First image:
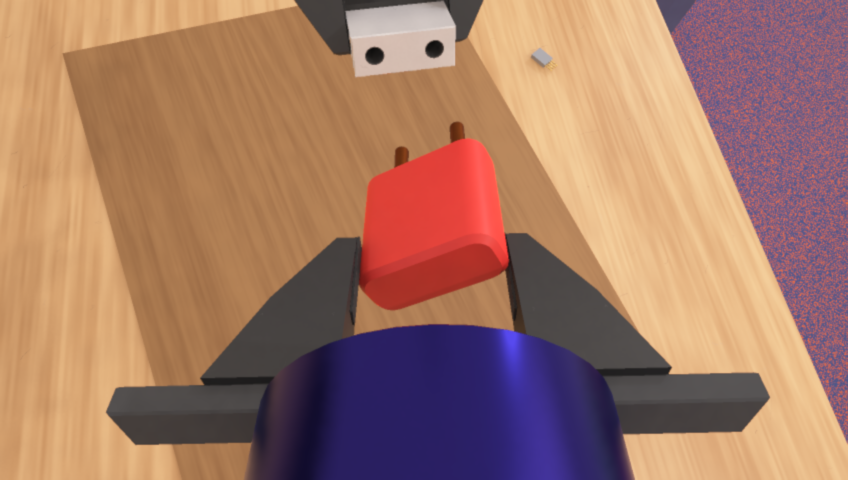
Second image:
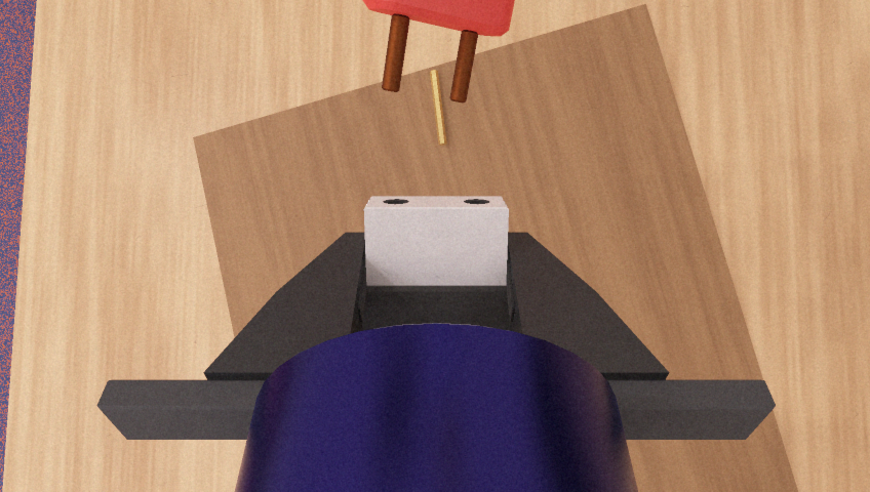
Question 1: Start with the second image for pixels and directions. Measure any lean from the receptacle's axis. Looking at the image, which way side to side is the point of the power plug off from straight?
Left
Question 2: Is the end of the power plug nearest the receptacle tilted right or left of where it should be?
left
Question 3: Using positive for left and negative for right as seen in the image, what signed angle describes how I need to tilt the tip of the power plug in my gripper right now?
-10°
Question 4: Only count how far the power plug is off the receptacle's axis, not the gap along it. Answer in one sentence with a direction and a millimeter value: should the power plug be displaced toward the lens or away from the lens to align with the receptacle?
It should be displaced 16.7 mm toward the lens.
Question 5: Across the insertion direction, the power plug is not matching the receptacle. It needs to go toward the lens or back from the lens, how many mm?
Toward the lens, 16.7 mm.
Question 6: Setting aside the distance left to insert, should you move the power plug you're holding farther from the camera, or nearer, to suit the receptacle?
Nearer
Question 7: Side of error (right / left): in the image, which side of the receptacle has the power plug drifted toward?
Left
